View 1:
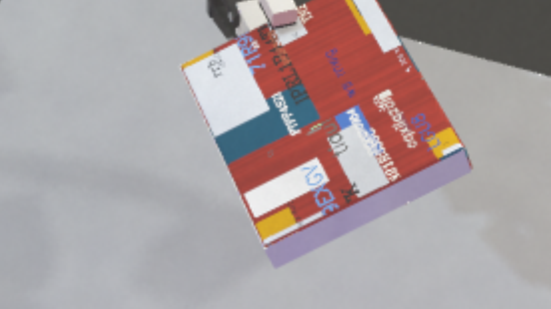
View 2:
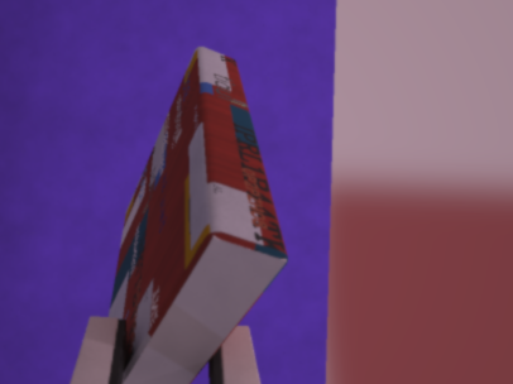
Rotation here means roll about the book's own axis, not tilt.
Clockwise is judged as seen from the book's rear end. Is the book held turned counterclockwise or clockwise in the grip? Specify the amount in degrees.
20° clockwise
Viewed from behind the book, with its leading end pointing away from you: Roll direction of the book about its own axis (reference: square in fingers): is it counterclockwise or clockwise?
clockwise
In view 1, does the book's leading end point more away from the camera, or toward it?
toward
